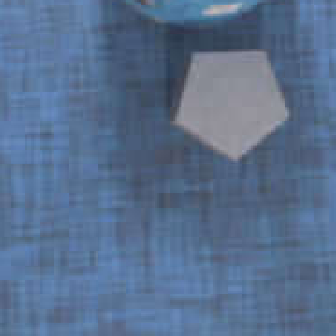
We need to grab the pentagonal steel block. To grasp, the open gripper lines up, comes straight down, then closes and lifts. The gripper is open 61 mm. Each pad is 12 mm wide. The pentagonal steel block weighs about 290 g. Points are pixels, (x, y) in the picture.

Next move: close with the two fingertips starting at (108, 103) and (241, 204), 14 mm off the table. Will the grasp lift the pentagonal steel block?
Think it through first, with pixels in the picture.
Way in: clear.
Between the pads: nothing. They close 3 mm to the side of it.
Answer: No
